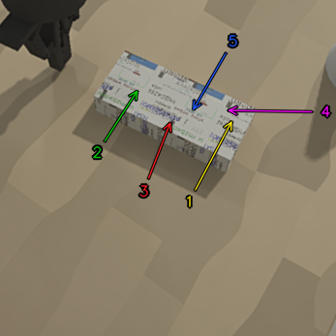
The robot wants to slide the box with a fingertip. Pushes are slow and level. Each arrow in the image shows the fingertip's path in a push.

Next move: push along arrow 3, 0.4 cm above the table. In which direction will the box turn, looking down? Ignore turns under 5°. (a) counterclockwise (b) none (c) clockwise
b
